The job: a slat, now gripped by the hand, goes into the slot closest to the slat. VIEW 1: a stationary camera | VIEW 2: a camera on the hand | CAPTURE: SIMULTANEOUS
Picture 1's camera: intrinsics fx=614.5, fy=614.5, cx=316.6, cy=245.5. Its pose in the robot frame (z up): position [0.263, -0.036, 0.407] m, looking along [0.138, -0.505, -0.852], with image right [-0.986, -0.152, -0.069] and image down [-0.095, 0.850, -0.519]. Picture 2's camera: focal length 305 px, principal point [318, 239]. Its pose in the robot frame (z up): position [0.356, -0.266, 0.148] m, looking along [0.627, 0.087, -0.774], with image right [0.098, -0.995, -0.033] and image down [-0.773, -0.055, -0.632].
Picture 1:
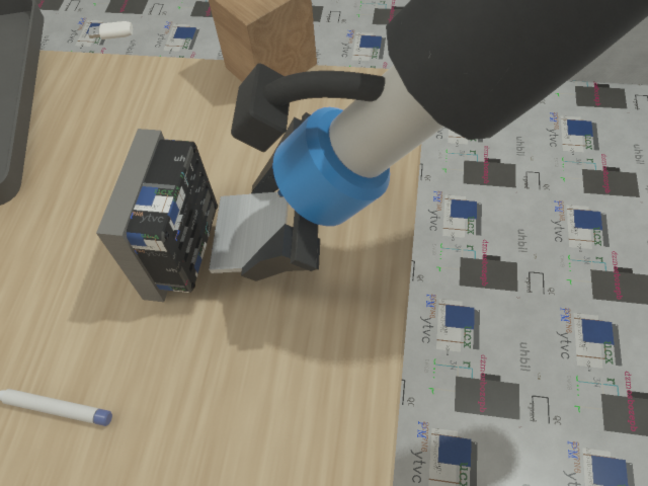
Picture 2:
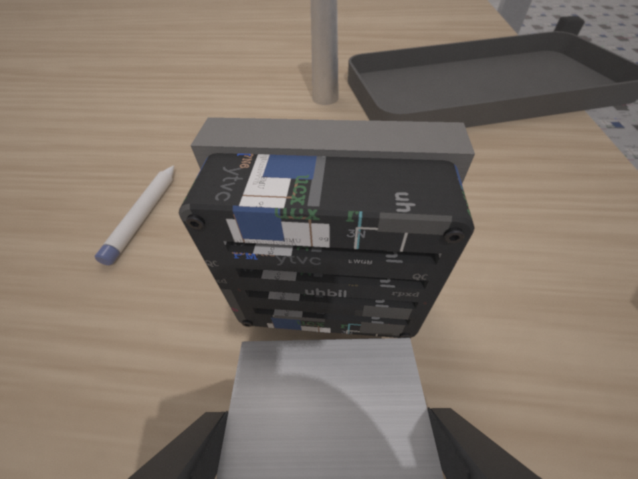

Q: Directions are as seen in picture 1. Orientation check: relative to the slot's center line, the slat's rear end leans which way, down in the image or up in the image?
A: Up

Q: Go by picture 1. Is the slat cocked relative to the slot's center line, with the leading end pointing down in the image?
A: Yes

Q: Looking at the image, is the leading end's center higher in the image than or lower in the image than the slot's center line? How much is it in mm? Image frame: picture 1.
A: Higher, 0.5 mm

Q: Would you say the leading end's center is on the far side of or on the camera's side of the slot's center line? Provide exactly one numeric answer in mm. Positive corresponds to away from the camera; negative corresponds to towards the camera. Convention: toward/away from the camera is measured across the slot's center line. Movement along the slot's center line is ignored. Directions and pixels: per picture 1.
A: -2.3

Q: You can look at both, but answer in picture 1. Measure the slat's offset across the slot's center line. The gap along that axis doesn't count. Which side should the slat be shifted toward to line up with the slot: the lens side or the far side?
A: the far side

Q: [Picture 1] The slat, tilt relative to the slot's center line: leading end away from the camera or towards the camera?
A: Away

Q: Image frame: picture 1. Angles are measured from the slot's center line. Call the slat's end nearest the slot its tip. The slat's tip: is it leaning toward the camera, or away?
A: away
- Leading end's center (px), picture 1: [215, 233]
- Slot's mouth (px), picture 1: [201, 232]
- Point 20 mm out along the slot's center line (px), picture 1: [227, 235]
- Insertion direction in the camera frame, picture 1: [-0.99, -0.09, 0.14]
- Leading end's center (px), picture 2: [325, 342]
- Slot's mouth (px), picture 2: [329, 316]
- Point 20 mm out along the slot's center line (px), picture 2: [325, 366]
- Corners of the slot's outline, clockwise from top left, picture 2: [252, 307], [410, 319], [408, 325], [255, 313]
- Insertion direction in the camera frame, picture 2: [0.10, -0.77, 0.63]
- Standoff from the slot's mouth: 11.9 mm
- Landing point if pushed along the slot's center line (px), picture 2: [328, 314]
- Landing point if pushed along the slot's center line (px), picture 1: [200, 232]

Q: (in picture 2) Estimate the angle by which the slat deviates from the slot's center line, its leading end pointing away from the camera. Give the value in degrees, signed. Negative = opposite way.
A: 7.1

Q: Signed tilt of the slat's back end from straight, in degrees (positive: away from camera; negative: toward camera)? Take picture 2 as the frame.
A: -7.1°
